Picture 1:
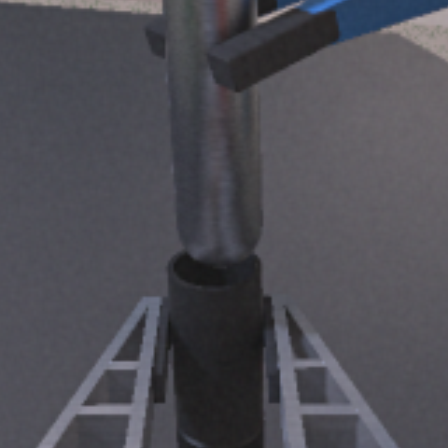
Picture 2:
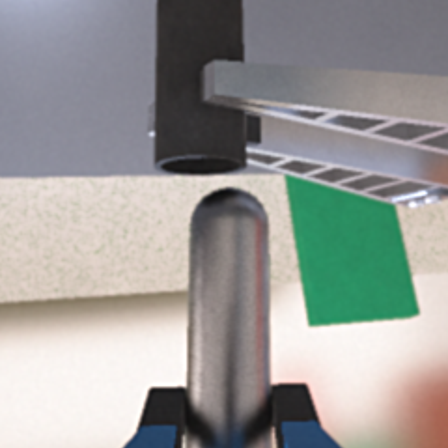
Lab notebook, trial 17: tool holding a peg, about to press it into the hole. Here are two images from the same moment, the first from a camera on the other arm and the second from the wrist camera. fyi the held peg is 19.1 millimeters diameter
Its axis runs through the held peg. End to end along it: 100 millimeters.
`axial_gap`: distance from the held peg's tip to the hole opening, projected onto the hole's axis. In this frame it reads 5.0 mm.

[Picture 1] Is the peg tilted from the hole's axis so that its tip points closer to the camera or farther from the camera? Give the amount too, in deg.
1 degree closer

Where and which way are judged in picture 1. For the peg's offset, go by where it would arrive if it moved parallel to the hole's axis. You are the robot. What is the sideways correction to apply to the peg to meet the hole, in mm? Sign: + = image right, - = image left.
-1.6 mm

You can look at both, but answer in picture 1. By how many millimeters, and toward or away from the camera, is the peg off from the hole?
7.0 mm toward the camera.

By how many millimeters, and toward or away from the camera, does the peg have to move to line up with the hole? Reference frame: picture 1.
7.0 mm away from the camera.
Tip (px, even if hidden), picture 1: (221, 261)
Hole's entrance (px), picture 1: (214, 265)
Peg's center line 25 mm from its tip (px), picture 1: (216, 157)
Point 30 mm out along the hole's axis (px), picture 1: (210, 146)
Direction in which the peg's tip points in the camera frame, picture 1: [0.06, 0.94, 0.33]
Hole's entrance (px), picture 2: (200, 166)
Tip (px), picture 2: (229, 188)
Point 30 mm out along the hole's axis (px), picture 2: (201, 295)
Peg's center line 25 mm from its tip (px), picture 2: (229, 295)
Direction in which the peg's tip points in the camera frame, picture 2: [0.00, -0.96, 0.28]
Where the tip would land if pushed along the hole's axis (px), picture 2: (229, 168)
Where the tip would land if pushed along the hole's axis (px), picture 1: (221, 280)

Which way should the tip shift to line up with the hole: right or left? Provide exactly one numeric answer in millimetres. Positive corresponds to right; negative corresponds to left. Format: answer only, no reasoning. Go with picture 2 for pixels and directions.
-6.9
